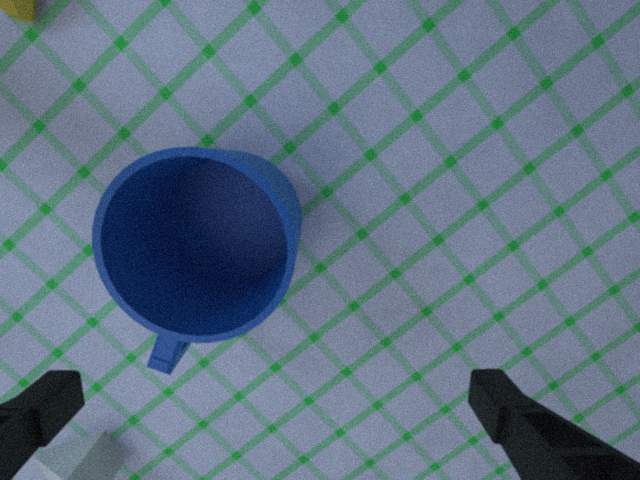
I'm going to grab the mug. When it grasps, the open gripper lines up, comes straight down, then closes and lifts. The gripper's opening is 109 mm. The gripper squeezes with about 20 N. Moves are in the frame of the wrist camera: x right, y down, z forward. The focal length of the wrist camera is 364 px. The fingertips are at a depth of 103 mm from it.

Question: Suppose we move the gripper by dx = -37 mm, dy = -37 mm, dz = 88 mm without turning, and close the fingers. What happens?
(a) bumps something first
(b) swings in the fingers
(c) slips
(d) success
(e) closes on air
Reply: d

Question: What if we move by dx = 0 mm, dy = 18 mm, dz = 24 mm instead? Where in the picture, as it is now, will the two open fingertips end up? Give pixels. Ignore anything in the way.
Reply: (128, 412) and (440, 411)

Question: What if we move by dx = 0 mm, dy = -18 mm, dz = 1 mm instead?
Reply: (86, 322) and (466, 322)

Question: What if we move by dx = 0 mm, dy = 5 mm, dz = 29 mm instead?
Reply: (136, 369) and (435, 368)

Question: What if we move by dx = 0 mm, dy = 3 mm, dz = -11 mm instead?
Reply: (55, 419) and (486, 417)
